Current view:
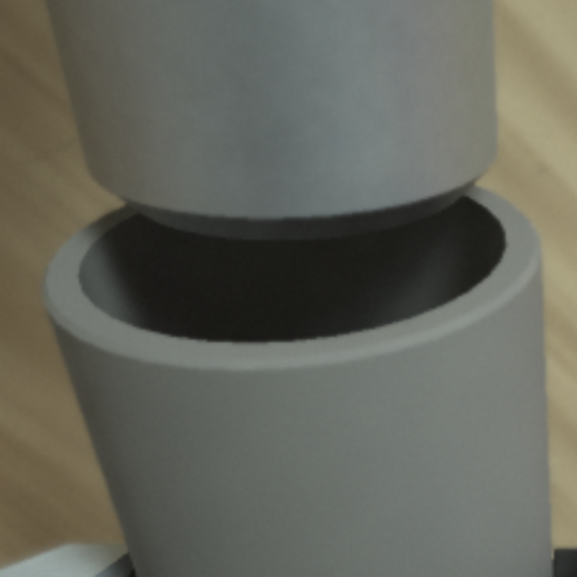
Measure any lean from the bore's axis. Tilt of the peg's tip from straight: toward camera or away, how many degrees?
Toward, 2°

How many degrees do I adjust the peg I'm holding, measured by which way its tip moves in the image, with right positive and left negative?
2°

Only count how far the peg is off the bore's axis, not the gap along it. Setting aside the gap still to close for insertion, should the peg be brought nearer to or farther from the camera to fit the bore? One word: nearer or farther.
nearer

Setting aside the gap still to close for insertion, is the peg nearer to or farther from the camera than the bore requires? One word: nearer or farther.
farther

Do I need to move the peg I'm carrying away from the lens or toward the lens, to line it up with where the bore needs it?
I need to move it toward the lens.

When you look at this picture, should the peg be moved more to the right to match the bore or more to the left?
left

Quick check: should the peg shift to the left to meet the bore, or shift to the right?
It should shift to the left.
